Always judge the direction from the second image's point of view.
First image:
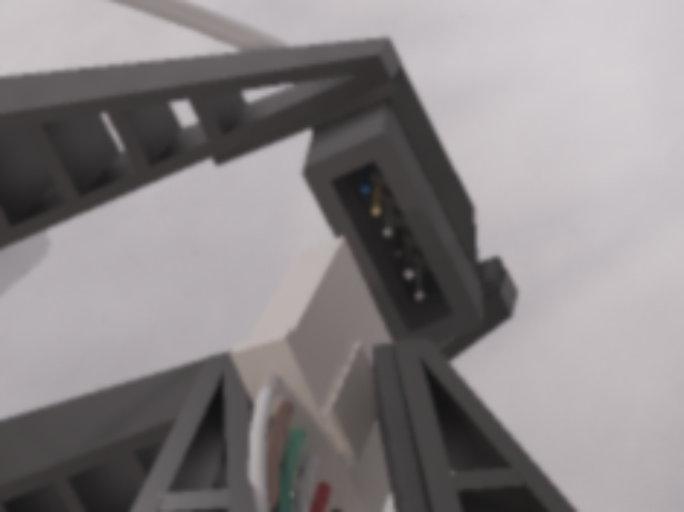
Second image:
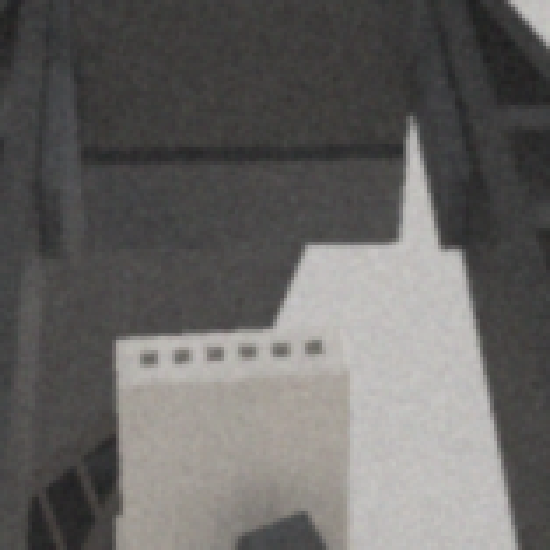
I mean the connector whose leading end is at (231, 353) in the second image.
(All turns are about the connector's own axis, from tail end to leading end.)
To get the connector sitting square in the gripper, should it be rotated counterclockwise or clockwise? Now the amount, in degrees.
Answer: Counterclockwise, 21.7°
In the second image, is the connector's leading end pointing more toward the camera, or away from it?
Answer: Toward
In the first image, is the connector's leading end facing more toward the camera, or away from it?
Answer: Away
